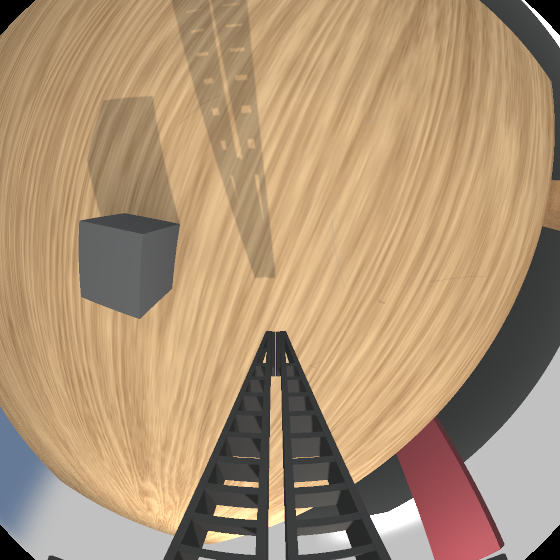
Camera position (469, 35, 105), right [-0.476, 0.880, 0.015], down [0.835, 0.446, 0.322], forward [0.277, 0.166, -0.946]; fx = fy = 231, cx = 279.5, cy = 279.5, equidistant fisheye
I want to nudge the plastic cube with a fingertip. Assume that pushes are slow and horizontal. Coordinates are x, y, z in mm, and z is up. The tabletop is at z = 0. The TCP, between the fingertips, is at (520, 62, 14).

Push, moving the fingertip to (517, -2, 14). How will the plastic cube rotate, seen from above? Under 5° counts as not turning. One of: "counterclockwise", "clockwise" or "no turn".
no turn
